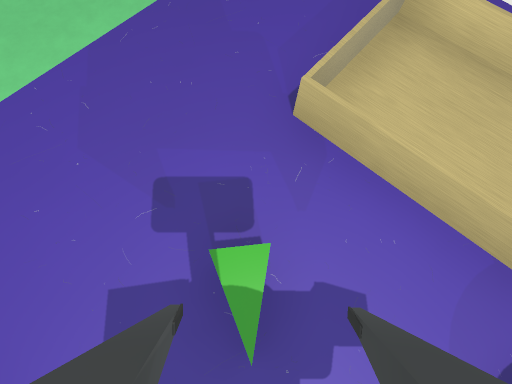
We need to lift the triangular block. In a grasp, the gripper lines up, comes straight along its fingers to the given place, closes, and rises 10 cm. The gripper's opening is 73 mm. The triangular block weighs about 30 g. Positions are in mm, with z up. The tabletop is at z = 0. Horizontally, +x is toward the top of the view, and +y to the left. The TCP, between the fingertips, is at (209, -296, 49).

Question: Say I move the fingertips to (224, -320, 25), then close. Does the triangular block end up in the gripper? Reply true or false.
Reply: false

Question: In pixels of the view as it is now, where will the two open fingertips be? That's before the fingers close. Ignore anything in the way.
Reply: (240, 279) and (375, 282)

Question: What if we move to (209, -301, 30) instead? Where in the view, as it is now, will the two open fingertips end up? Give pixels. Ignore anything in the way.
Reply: (201, 309) and (346, 312)

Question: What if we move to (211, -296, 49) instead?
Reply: (183, 305) and (347, 308)

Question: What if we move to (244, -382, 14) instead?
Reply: (344, 248) and (464, 251)

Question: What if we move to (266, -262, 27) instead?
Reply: (139, 204) and (266, 207)

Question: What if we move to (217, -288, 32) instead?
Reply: (175, 293) and (319, 295)

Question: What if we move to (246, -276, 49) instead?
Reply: (147, 226) and (297, 229)
